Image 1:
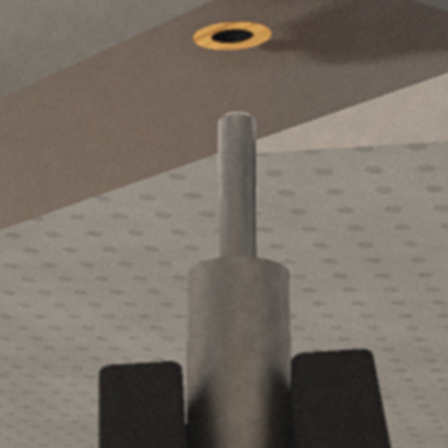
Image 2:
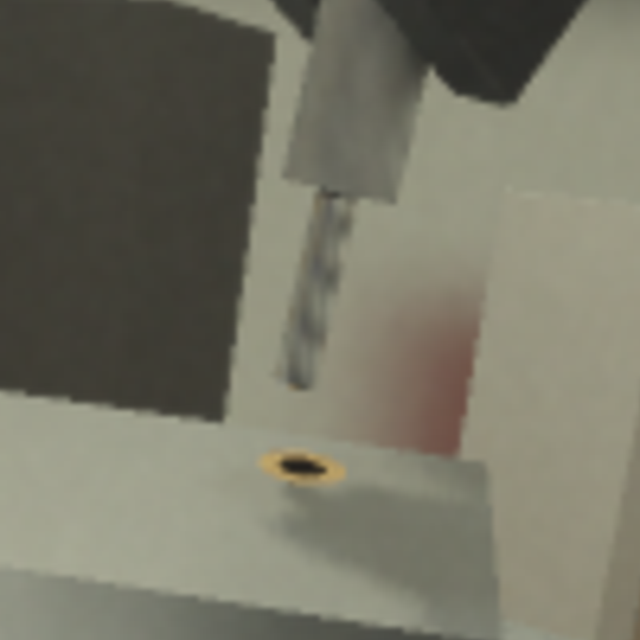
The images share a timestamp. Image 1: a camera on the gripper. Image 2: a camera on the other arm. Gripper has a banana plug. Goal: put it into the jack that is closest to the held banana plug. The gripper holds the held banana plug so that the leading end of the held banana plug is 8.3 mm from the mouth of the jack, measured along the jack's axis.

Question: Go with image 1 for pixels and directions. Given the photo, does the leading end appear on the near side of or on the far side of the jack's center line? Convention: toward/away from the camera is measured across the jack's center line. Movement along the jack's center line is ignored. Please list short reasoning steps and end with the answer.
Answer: Image 1: leading end at (237, 117), jack at (232, 35)
Image 2: leading end at (293, 387), jack at (301, 467)
Let g be the gap along the axis, d the offset away from image 1's camera, and s the offset to the right in image 1
s ≈ -0.1 mm
In image 1 it looks 8.6 mm out along the axis: 0.94 g + 0.34 d = 8.6
In image 2 it looks -1.8 mm across the axis (right is positive): -0.73 d + 0.68 s = -1.8
Solving: g = 8.3 mm, d = 2.4 mm
Answer: far side
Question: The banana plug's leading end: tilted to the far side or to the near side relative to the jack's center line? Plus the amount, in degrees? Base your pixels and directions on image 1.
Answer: 10 degrees to the far side
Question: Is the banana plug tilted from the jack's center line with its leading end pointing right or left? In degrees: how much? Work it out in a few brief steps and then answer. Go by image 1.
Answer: Leading end at (237, 117)
30 mm back along its center line: (239, 387)
If it were straight, that would be at (256, 395)
The difference has a component of 16.3 px left
At about 9.87 px/mm, that's 16.3 / 9.87 = 1.7 mm
Its rear end leans asin(1.7 / 30) = 3° that way, so its leading end points right
Answer: 3 degrees right
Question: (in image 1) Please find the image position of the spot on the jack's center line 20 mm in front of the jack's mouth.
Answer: (245, 218)
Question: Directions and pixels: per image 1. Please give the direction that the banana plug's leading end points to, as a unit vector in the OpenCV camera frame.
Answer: [-0.01, -0.94, 0.35]
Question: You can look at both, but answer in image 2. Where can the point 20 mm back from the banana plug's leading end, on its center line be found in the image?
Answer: (343, 168)
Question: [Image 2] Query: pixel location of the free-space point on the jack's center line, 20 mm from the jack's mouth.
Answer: (331, 261)
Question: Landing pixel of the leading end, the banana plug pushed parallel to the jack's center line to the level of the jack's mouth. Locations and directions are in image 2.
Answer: (281, 470)
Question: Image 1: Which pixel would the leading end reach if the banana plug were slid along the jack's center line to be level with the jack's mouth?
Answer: (232, 43)
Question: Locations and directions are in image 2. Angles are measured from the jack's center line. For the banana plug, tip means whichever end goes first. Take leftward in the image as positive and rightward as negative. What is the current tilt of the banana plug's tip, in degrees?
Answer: 5°
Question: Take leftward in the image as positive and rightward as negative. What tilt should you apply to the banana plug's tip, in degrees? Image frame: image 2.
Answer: -5°
